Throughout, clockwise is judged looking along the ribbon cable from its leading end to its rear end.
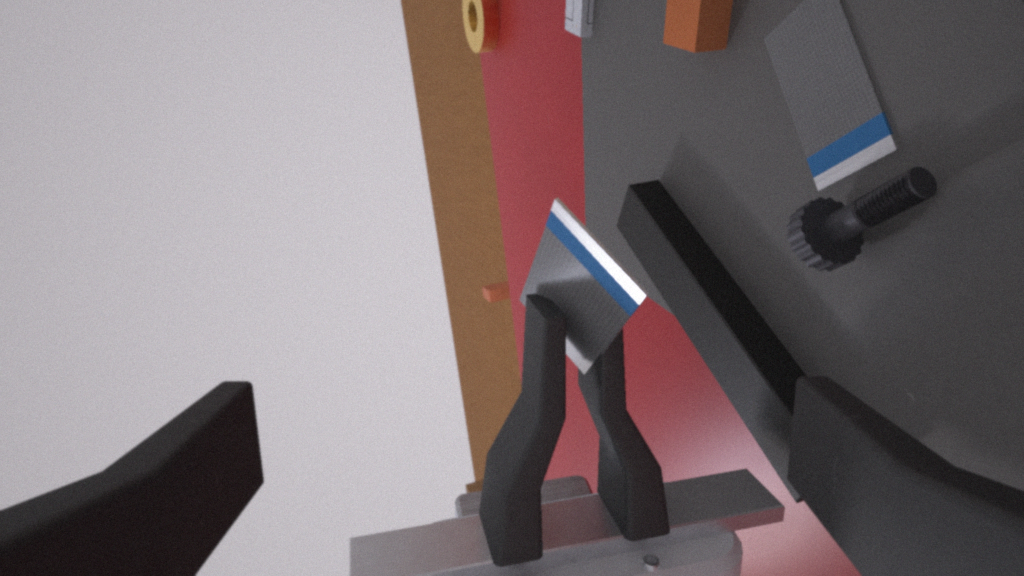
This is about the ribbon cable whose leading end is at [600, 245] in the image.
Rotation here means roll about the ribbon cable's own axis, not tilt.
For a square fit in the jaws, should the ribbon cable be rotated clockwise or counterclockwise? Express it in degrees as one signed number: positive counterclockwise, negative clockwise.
-29

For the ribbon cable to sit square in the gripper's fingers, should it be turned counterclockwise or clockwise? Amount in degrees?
29° clockwise

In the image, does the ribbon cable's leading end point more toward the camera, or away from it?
Toward
